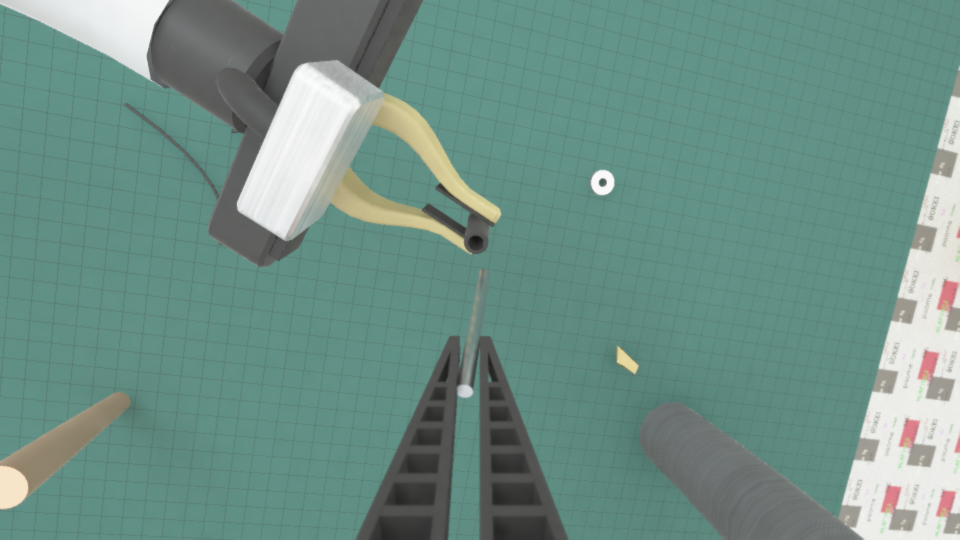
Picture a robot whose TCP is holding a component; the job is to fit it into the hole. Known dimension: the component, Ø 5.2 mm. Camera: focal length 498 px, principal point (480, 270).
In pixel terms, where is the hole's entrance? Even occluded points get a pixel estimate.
(475, 243)
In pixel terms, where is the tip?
(484, 273)
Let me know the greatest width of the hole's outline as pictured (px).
16 px
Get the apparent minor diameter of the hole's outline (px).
15 px
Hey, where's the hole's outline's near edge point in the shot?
(476, 235)
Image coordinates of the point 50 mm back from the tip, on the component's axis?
(471, 348)
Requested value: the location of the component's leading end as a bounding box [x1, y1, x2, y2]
[478, 268, 490, 279]
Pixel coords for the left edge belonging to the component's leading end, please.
(478, 273)
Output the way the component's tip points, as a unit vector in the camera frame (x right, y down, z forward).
[0.10, -0.50, 0.86]
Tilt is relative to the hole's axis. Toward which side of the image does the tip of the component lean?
Right
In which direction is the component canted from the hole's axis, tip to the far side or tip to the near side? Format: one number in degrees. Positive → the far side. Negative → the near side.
-5
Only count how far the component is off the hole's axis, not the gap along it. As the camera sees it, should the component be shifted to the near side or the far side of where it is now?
the near side
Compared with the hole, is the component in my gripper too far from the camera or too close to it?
It's too far from the camera.
